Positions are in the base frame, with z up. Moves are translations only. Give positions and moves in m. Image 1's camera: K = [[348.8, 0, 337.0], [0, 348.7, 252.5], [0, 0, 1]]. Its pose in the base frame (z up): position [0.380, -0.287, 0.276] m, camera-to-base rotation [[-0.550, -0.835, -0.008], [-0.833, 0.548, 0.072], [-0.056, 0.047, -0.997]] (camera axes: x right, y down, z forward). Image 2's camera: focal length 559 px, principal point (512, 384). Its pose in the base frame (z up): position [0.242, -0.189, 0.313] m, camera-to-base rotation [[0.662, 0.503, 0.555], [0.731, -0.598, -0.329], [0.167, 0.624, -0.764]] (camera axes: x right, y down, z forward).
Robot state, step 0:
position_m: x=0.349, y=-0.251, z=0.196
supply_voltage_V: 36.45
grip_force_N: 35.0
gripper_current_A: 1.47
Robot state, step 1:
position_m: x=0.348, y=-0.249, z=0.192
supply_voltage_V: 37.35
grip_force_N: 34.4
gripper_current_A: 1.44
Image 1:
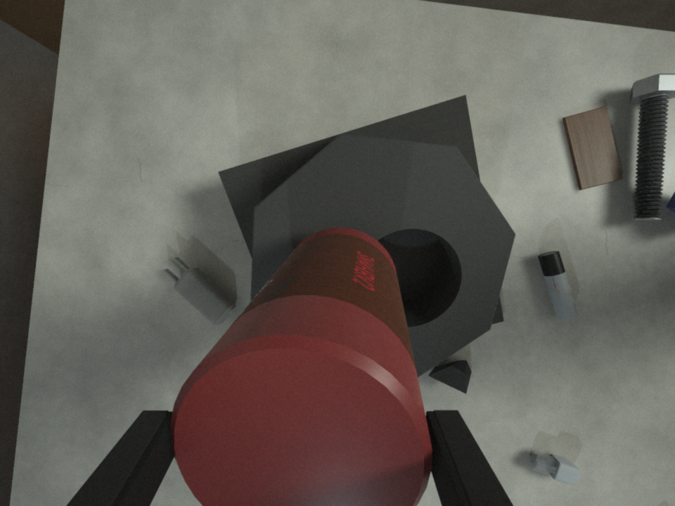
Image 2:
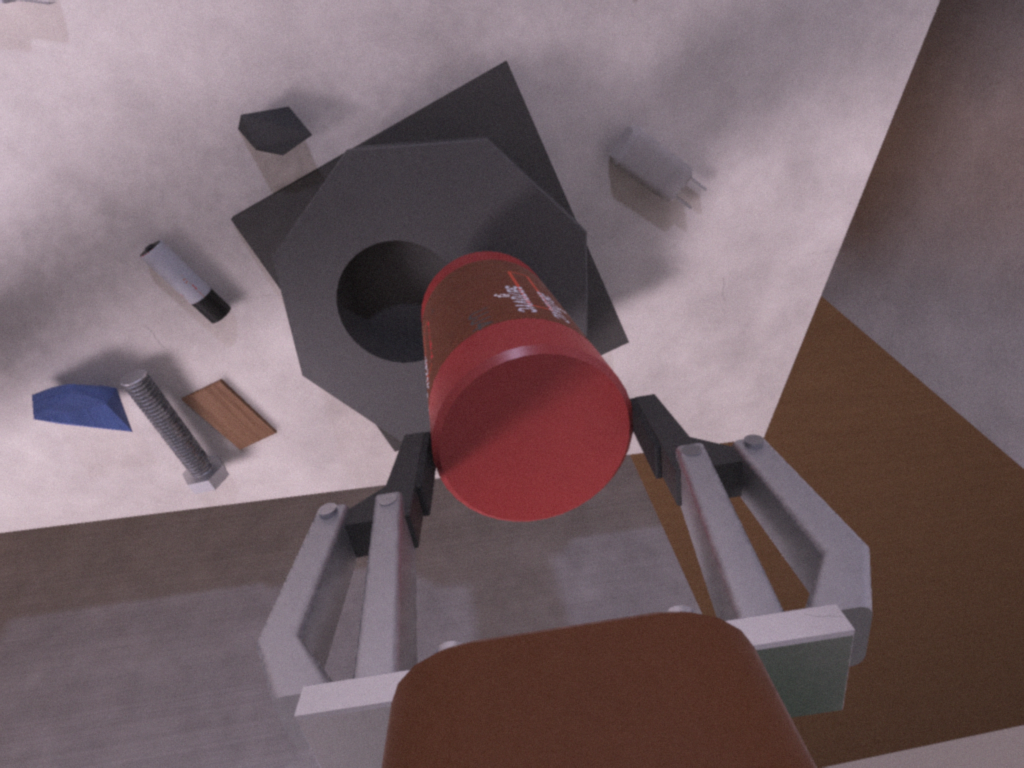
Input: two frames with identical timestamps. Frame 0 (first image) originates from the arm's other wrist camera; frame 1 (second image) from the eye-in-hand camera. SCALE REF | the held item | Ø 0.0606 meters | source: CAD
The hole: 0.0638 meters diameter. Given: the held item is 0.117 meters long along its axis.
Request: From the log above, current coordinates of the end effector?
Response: x=0.348, y=-0.249, z=0.192

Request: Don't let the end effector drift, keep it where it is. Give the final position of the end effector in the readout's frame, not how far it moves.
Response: x=0.348, y=-0.249, z=0.192
